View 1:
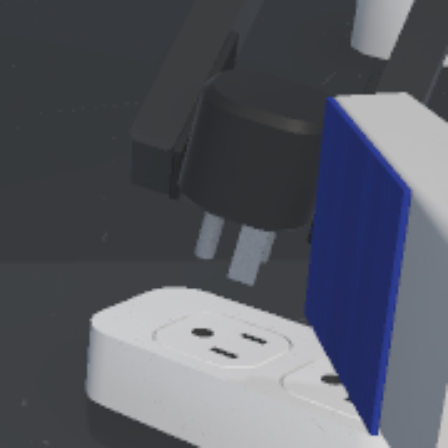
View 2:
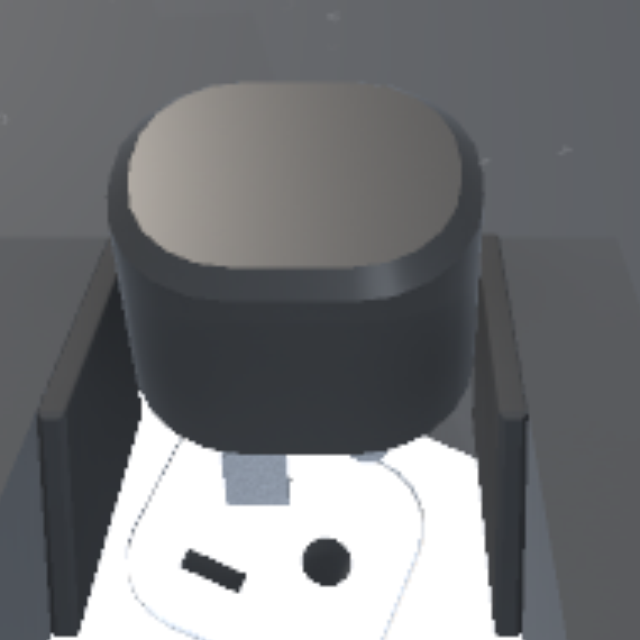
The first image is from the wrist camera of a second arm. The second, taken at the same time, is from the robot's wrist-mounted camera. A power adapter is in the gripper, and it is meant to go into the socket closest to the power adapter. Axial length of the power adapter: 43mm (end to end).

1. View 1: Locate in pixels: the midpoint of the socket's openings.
[222, 339]
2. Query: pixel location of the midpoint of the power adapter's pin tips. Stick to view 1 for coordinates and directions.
[227, 263]
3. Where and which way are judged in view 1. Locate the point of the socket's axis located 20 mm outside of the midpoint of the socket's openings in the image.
[231, 263]
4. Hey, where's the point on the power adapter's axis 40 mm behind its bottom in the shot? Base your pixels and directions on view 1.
[272, 108]
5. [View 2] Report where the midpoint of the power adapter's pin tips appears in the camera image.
[311, 446]
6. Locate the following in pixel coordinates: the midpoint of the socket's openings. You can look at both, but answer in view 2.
[278, 540]
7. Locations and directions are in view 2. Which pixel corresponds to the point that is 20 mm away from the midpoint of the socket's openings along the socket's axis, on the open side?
[302, 465]
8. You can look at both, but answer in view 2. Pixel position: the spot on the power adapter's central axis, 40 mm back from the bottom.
[296, 195]
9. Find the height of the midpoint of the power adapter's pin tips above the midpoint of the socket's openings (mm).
20.7 mm
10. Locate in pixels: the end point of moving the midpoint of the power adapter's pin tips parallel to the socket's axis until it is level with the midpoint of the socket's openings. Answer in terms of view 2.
[286, 524]
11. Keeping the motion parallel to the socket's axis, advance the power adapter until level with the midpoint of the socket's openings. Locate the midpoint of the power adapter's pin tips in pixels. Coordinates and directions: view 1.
[217, 341]
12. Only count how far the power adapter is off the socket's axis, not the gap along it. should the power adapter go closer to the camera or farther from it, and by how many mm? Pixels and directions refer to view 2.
closer to the camera, 2.0 mm
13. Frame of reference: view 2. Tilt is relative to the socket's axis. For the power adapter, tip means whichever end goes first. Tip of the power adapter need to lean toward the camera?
No
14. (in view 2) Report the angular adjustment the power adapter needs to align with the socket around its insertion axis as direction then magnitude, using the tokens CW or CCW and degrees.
CW 20.9
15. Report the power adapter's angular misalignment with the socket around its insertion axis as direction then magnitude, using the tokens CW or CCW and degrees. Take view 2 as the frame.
CCW 20.9
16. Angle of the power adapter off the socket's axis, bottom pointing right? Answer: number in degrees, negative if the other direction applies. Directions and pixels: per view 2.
+11.1
